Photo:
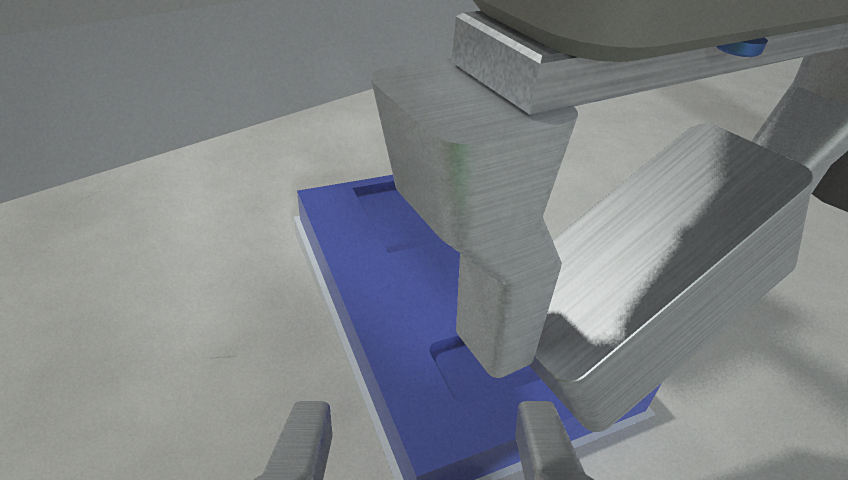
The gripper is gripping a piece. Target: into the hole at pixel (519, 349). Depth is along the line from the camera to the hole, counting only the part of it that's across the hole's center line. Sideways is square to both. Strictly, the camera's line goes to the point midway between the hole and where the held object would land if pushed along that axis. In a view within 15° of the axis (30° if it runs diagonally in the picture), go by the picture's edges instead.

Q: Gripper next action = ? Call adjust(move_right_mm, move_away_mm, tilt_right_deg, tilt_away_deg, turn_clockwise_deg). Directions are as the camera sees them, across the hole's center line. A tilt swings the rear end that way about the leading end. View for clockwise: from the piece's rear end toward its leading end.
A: adjust(-26.9, 23.2, 19, 24, 7)
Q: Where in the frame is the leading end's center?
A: (654, 310)
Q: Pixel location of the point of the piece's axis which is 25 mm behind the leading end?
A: (641, 242)
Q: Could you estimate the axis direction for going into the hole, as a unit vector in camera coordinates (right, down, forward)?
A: [-0.07, 0.77, 0.63]
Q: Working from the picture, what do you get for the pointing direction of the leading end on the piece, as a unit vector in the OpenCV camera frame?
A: [0.40, 0.56, 0.72]
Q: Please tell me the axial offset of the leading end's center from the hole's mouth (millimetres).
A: 54.0 mm
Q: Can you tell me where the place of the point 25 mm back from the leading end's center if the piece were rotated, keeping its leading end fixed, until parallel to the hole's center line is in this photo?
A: (702, 213)
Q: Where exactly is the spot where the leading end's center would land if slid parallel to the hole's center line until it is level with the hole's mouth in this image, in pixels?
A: (586, 447)
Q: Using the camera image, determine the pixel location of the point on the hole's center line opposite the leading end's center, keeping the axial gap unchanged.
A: (557, 213)
